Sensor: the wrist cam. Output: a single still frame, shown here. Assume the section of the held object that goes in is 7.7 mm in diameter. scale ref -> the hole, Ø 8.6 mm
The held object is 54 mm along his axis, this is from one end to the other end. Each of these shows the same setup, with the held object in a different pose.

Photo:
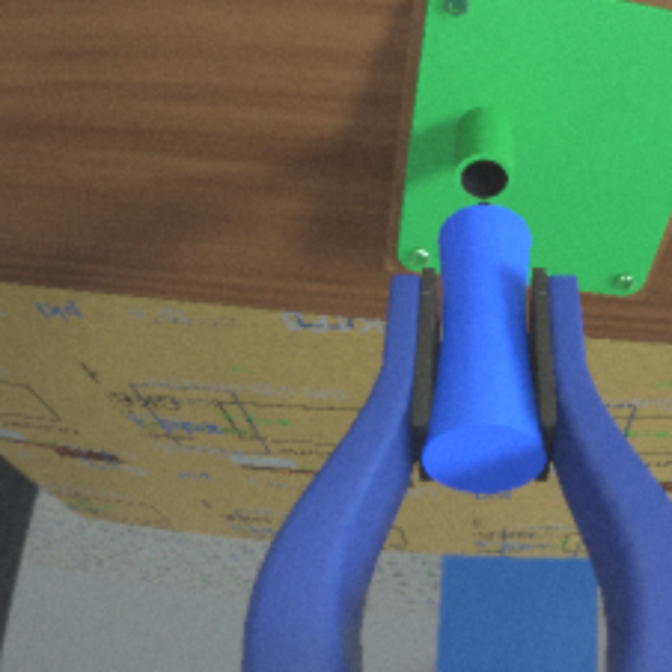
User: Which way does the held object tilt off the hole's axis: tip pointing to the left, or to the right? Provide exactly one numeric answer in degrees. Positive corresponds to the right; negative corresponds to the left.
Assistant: 0
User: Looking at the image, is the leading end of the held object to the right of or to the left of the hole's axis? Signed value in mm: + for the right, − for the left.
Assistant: 0
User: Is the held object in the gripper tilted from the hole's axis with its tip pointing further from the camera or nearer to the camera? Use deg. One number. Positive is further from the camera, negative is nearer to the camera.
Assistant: 0
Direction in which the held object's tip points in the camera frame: [0.00, -0.67, 0.74]

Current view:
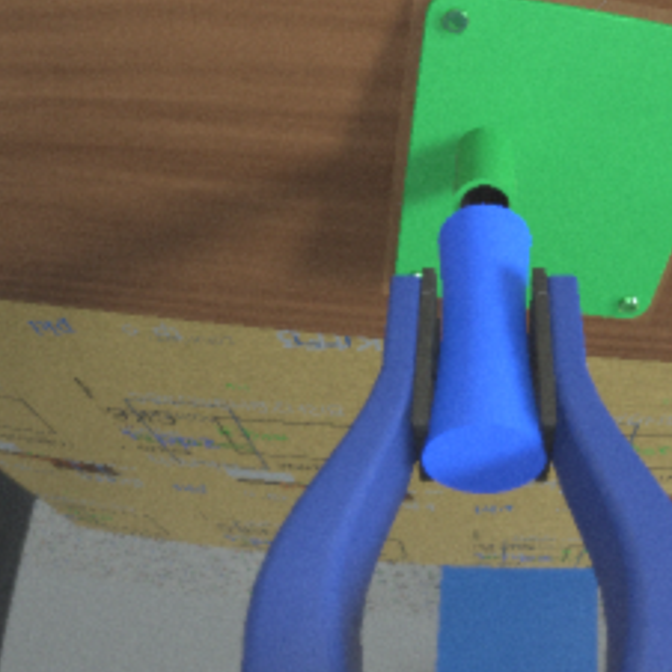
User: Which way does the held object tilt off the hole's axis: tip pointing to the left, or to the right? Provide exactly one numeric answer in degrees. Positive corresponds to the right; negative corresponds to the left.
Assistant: 0
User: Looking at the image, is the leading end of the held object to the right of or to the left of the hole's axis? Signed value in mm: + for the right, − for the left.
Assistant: 0
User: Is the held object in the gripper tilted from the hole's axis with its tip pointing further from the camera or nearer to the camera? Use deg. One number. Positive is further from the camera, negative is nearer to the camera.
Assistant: 0
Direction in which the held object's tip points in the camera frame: [0.00, -0.67, 0.74]

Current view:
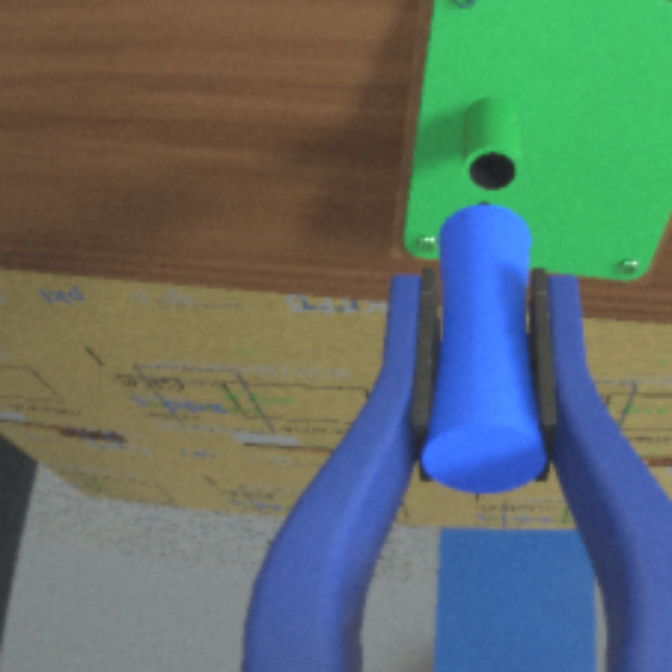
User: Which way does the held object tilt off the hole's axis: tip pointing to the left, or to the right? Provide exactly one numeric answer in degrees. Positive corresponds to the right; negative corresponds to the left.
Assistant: 0
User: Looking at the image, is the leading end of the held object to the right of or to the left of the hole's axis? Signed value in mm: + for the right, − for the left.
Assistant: -2
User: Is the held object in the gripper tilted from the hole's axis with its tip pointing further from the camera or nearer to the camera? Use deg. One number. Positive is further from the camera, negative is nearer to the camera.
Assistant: 3
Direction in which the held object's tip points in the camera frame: [0.00, -0.67, 0.74]

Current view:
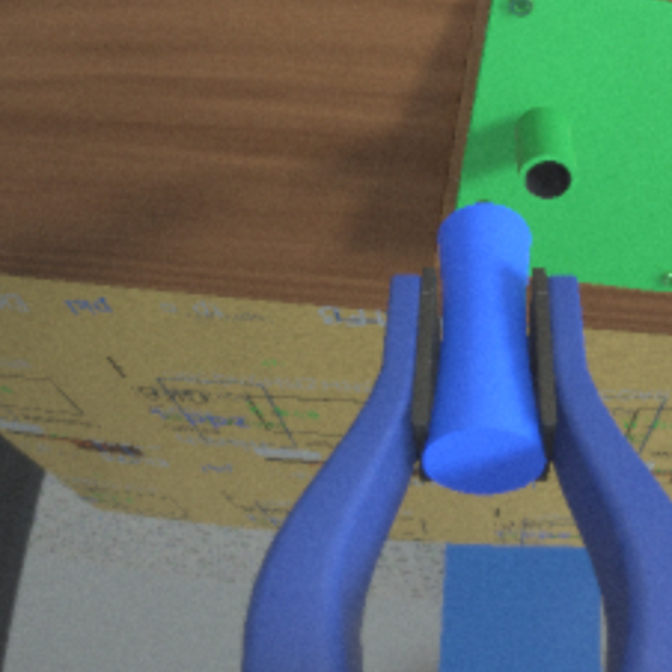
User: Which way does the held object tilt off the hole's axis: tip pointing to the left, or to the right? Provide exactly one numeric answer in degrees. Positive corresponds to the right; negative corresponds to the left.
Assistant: 0
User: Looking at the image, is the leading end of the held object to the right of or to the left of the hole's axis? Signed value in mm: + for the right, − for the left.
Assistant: -12
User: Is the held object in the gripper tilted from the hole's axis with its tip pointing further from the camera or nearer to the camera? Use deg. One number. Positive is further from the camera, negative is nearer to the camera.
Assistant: 0
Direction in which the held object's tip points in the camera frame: [0.00, -0.69, 0.73]

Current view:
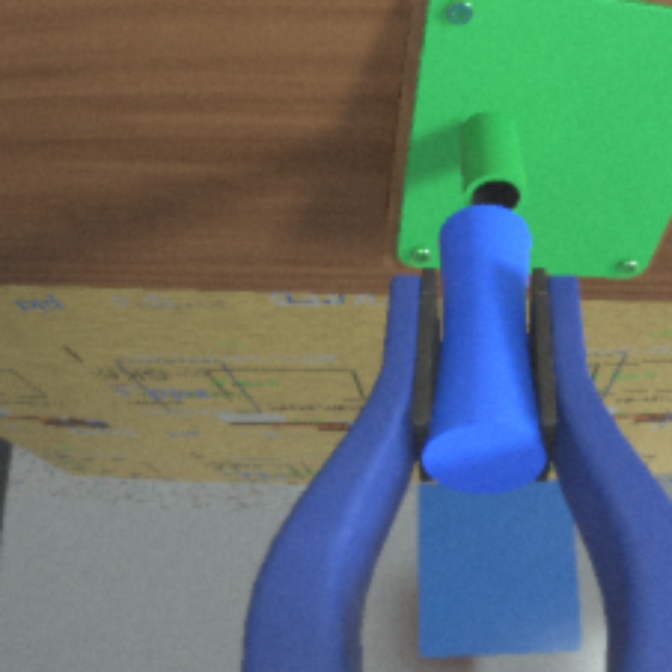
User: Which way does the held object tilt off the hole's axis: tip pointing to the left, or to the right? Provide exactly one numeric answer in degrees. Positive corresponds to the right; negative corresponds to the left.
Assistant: 3
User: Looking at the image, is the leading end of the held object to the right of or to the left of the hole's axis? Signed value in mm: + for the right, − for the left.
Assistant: -2
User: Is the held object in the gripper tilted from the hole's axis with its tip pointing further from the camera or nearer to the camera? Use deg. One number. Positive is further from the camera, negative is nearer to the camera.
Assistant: 9
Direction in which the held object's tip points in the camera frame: [0.00, -0.67, 0.74]

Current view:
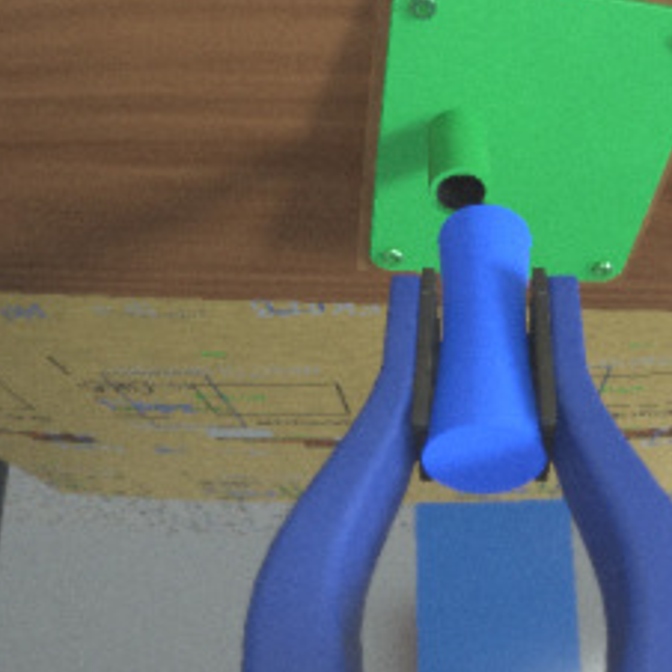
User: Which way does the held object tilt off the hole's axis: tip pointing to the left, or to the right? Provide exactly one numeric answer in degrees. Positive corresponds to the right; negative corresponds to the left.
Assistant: 4
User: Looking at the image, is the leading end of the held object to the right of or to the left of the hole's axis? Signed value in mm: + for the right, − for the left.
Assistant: 4
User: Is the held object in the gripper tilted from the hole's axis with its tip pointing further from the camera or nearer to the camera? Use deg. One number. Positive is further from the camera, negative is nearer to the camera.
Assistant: 7
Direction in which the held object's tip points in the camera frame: [0.00, -0.67, 0.74]

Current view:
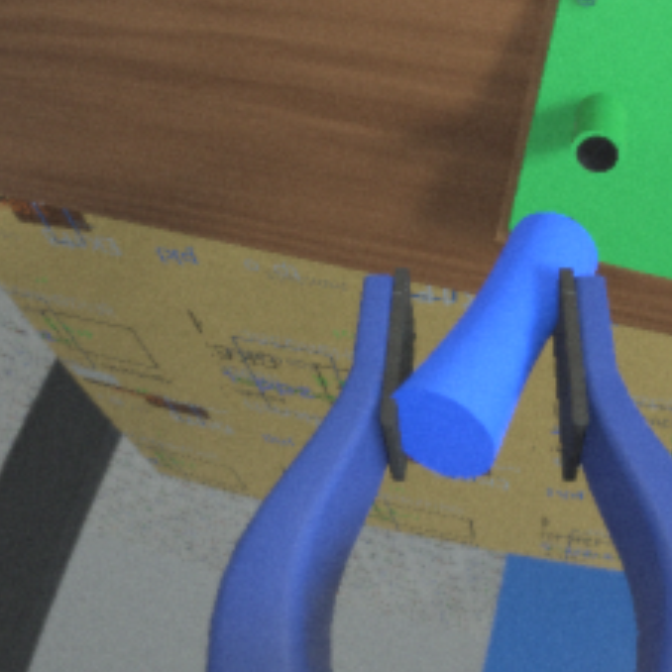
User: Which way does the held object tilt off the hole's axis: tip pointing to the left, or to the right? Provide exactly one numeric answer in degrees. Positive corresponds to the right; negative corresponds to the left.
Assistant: 13
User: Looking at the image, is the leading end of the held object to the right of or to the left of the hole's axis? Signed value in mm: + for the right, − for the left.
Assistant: -4
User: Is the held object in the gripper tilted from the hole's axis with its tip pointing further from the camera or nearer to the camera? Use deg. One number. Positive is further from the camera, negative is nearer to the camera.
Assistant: 3
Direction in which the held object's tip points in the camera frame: [0.39, -0.56, 0.73]

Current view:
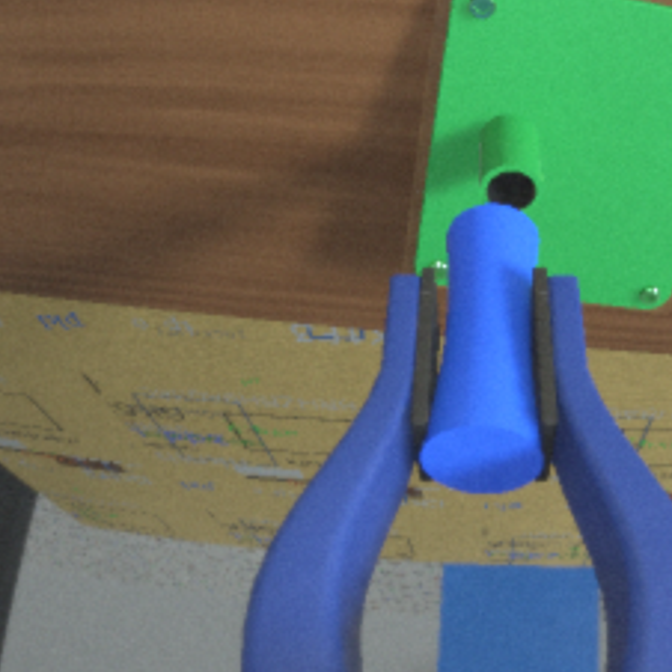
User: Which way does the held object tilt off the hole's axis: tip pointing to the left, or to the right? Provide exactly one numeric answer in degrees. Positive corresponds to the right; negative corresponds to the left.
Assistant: 2
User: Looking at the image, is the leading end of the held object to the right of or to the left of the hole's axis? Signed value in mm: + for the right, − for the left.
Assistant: -3
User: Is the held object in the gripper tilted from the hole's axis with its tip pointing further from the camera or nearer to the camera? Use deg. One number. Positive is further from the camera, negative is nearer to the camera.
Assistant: 0
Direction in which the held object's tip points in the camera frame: [0.04, -0.68, 0.73]
